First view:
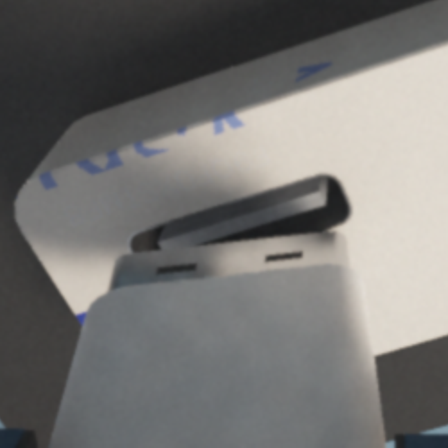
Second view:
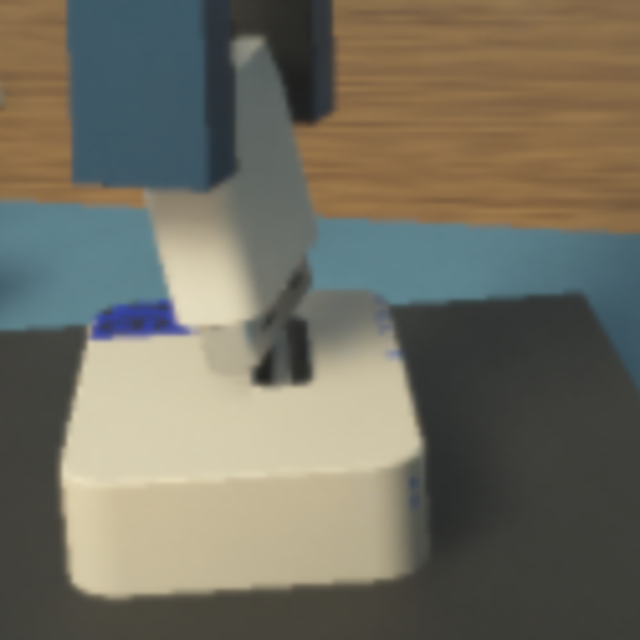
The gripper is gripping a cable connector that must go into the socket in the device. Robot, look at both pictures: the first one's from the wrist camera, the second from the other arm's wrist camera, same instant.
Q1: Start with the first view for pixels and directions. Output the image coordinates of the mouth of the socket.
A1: [239, 227]
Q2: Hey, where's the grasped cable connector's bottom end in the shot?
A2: [234, 261]
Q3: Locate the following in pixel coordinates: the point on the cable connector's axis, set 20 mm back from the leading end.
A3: [223, 430]
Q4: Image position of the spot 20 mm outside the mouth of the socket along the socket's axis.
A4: [201, 366]
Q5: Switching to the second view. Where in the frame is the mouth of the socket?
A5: [280, 350]
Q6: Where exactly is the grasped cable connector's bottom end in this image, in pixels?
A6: [263, 325]
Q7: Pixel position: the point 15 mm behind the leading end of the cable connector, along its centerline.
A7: [236, 222]
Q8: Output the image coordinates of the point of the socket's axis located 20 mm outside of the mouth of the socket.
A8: [270, 205]
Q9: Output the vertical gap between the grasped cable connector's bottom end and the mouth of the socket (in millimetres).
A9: 3.2 mm
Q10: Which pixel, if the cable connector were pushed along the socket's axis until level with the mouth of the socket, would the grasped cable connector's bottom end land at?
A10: [264, 348]
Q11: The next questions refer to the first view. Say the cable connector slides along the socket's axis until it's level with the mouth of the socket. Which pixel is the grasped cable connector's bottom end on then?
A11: [239, 242]
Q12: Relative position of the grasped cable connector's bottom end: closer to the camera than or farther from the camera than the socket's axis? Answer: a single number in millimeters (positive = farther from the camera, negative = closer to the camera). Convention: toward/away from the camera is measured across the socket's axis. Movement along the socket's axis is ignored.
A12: +2.2
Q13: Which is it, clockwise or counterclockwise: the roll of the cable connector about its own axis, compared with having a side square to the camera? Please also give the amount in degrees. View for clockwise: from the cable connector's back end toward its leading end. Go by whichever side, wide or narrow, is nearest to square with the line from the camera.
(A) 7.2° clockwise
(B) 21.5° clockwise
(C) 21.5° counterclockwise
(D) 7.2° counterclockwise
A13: D
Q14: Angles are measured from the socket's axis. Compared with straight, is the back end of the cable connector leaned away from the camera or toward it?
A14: Away from the camera
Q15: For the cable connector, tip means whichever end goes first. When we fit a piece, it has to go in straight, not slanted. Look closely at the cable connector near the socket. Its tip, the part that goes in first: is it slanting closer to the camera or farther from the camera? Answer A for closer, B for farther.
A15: A
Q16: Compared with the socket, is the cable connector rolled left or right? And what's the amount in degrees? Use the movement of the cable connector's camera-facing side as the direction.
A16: right, 19.7°
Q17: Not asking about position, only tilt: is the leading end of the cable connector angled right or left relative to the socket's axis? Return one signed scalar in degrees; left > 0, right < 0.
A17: +9.1
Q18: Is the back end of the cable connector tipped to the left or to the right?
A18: right
